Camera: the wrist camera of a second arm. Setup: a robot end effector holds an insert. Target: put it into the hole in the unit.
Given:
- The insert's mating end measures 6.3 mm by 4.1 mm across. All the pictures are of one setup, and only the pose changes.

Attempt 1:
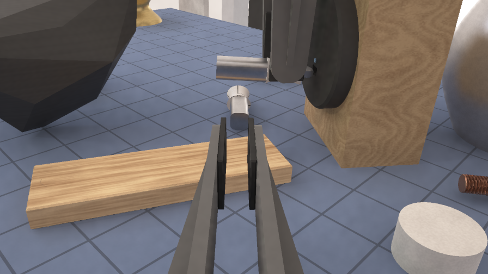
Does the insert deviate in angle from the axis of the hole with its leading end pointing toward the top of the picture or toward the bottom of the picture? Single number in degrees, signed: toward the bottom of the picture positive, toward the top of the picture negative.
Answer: 4

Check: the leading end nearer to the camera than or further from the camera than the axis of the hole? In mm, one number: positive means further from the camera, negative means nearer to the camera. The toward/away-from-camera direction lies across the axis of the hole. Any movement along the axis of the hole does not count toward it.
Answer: -2.8

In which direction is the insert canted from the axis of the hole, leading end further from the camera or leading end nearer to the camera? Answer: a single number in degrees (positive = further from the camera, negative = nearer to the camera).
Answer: -6
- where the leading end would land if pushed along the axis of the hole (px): (316, 72)
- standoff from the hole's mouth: 2.0 mm

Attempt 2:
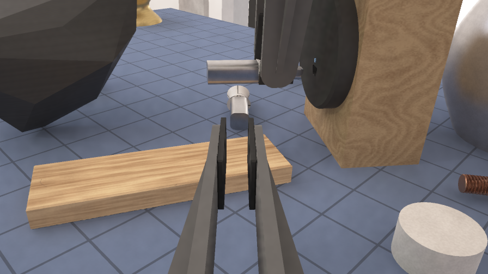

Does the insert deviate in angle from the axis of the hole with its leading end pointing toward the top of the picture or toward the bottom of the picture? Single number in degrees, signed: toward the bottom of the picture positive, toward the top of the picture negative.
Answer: 0

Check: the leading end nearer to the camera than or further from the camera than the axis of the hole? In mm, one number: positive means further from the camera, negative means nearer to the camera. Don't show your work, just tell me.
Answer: -0.1

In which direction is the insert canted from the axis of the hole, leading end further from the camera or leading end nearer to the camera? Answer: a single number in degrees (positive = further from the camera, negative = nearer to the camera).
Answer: 0
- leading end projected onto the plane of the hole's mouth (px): (314, 70)
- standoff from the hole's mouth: 6.2 mm

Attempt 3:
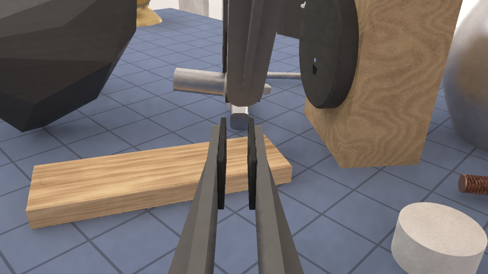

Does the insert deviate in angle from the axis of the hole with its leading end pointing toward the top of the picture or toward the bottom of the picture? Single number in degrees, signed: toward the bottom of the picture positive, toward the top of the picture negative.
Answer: 8

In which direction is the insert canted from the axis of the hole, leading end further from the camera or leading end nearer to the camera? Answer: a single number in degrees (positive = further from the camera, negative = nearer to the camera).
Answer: -7
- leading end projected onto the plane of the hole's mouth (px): (314, 88)
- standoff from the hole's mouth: 21.8 mm

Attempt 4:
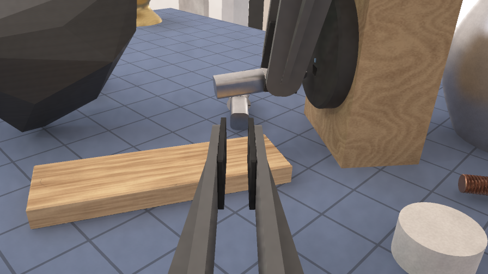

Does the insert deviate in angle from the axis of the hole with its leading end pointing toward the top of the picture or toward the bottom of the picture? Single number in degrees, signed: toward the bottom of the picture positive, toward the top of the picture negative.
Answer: -7

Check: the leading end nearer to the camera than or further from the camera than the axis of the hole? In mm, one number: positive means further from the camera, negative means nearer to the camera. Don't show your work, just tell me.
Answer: 4.3

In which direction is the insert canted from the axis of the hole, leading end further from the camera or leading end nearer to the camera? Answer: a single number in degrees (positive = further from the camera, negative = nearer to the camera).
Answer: 2
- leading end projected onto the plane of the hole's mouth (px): (311, 73)
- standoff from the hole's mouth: 3.0 mm

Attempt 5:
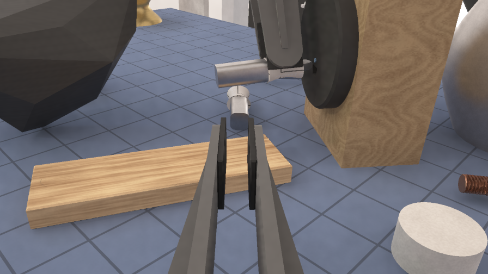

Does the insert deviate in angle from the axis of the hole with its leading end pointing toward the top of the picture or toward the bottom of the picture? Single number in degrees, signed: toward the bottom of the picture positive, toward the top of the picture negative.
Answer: -6

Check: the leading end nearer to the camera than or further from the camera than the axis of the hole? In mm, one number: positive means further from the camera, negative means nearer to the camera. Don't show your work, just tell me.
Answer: -2.3

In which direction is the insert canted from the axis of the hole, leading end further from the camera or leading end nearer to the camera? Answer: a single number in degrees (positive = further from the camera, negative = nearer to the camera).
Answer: 1
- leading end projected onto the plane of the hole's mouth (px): (316, 64)
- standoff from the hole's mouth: 2.5 mm

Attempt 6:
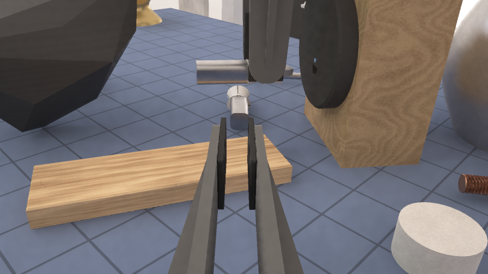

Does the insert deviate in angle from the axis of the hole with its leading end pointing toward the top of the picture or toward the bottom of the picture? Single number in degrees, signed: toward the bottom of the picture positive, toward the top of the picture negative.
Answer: 0

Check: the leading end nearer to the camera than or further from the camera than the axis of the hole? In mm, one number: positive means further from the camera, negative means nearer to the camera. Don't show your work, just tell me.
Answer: 0.0

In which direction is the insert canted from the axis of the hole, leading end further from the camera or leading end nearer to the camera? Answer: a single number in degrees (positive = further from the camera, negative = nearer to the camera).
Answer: 0
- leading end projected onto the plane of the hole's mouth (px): (314, 70)
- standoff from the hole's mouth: 11.2 mm

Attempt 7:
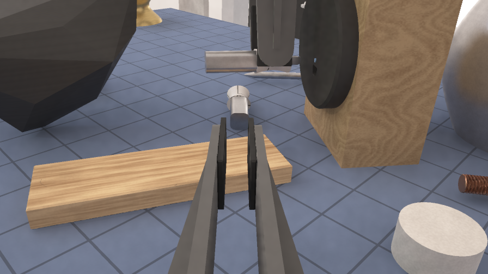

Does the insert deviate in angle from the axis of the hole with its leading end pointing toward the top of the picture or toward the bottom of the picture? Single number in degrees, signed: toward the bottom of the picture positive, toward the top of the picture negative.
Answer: 0

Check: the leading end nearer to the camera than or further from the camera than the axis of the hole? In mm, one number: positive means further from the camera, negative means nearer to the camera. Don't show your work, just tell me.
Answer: 1.6

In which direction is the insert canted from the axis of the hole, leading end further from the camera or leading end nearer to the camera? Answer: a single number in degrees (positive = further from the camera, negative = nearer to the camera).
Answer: 1
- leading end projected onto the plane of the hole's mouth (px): (313, 60)
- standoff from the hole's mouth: 6.8 mm

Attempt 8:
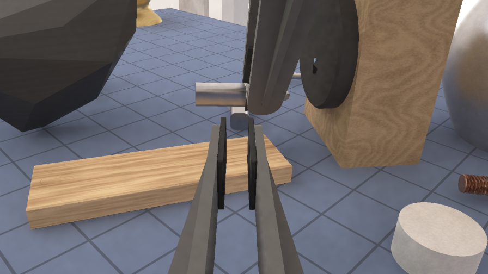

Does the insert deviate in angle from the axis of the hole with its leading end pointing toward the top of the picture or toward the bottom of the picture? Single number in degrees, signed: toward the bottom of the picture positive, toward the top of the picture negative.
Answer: 2

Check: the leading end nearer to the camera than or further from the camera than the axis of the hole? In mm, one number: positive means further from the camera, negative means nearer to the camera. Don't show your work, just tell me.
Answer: 4.1

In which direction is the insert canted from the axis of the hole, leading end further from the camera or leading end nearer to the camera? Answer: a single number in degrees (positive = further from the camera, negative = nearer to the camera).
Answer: 1
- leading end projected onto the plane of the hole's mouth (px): (311, 94)
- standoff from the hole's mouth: 11.8 mm
